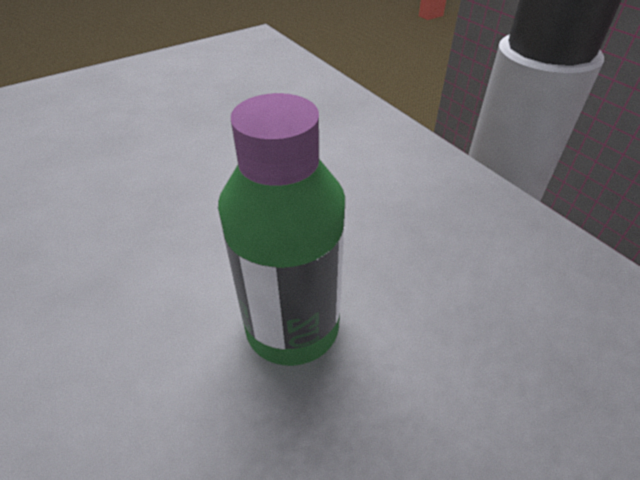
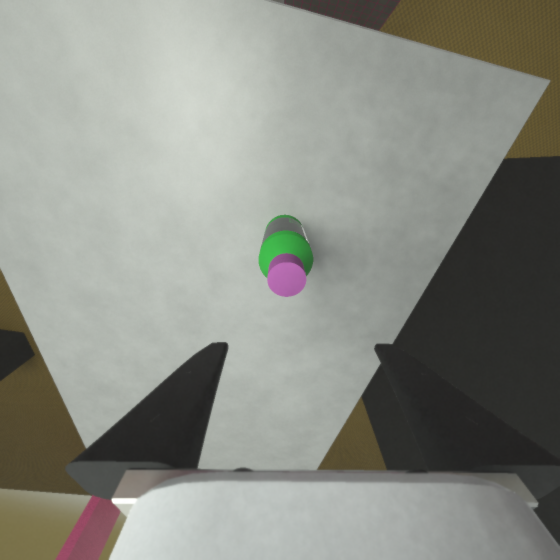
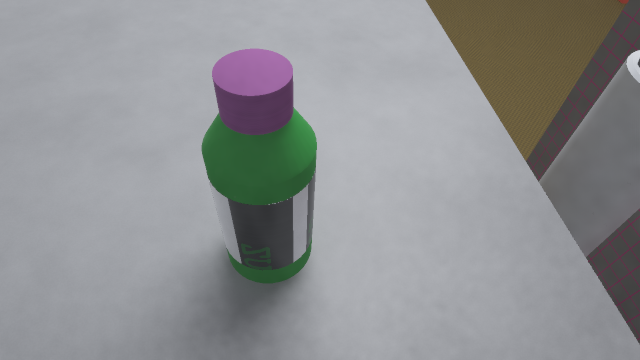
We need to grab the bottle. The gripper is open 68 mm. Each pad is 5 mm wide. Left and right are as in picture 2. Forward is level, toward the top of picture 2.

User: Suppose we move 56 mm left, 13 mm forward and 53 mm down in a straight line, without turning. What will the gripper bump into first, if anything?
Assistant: Nothing
